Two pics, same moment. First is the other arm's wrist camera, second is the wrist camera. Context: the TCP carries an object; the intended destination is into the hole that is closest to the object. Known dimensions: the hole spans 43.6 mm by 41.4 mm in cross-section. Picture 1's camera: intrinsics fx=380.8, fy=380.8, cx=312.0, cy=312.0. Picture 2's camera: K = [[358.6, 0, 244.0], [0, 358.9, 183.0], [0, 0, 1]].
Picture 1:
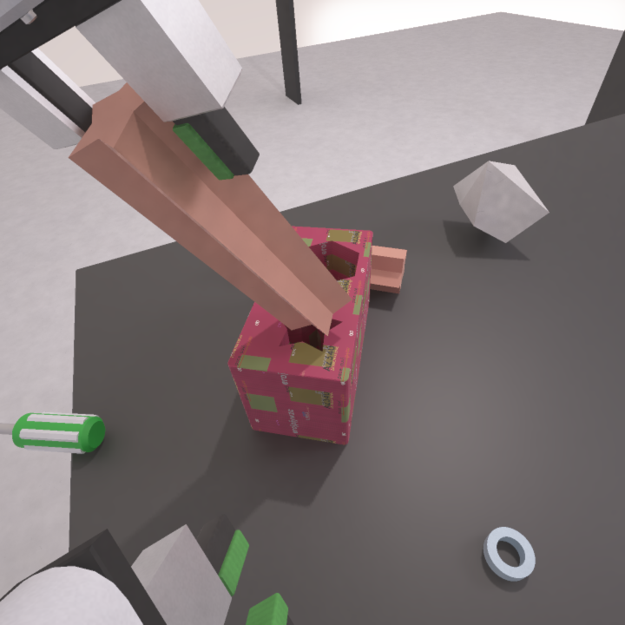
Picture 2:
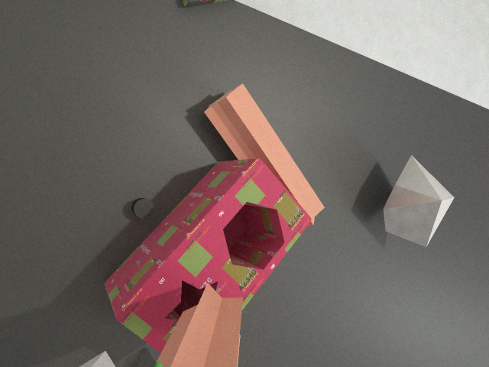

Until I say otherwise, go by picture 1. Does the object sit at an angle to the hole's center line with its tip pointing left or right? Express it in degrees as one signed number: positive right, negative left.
24
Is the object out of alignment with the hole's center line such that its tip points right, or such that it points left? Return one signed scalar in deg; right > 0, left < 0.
24
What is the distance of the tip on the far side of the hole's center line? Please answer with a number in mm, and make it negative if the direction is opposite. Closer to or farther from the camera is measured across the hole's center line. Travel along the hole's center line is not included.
2.8
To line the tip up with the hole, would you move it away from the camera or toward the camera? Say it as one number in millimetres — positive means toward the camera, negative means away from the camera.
2.8
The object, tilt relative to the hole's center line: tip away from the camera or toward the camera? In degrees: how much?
Away, 14 deg
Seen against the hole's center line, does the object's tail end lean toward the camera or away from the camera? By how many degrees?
Toward, 14 deg
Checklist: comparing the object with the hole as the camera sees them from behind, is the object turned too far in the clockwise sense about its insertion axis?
Yes
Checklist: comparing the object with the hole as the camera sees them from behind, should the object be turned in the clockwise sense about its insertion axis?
No
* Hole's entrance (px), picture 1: (307, 326)
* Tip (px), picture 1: (318, 306)
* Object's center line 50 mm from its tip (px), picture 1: (274, 263)
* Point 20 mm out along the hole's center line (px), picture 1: (304, 303)
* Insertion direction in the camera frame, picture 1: [0.07, 0.70, 0.71]
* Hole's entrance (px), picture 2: (196, 307)
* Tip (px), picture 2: (215, 314)
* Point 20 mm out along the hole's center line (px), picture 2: (206, 317)
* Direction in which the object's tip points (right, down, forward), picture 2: [0.03, -0.02, 1.00]
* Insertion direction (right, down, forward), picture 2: [-0.44, -0.02, 0.90]
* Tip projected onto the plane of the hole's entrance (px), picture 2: (208, 307)
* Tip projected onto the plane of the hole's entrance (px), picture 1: (319, 321)
